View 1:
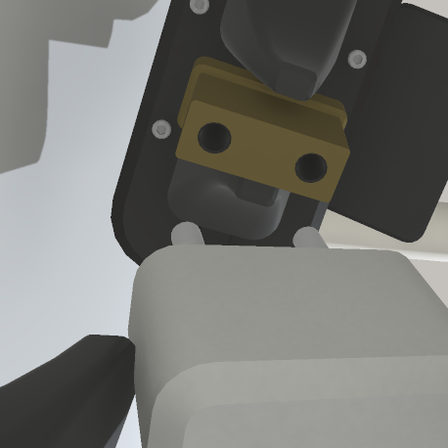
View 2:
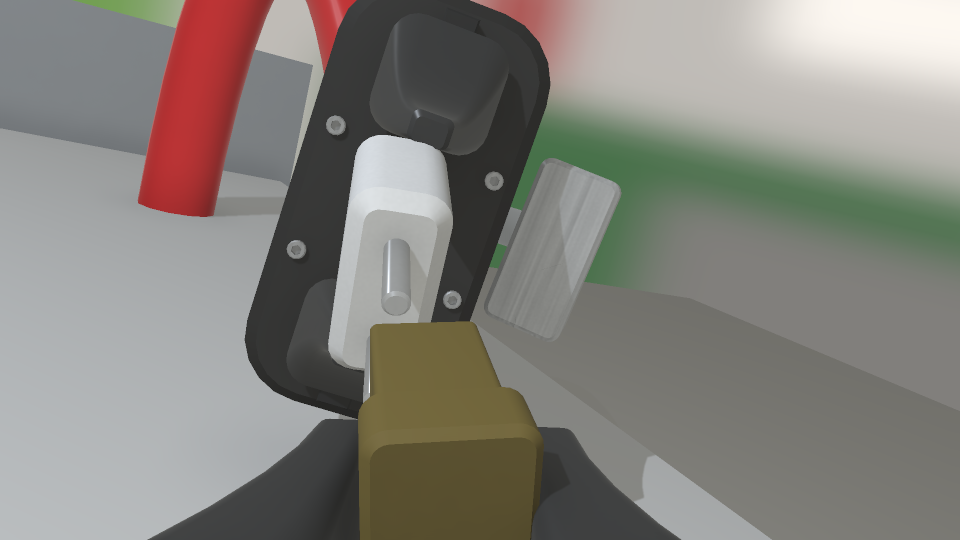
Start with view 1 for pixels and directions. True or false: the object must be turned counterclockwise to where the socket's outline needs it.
False
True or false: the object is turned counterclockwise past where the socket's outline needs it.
True
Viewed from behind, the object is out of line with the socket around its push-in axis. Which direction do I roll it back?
Clockwise
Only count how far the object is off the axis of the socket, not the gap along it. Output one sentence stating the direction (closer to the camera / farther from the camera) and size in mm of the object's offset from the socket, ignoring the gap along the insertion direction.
The object is 2 mm farther from the camera.
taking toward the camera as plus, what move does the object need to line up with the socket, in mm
+2 mm
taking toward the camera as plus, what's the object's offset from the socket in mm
-2 mm
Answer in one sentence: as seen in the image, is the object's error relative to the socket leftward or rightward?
Its error is leftward.
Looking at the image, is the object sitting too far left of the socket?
Yes
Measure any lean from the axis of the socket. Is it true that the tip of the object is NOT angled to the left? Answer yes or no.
no
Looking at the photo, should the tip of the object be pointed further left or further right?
It should be pointed further right.
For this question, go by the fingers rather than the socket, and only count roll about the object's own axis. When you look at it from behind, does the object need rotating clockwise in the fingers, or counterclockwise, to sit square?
counterclockwise
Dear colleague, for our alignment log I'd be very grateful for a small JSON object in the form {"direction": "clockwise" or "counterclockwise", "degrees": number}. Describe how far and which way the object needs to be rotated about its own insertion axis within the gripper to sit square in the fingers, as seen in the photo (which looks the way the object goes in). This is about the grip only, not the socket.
{"direction": "counterclockwise", "degrees": 10}
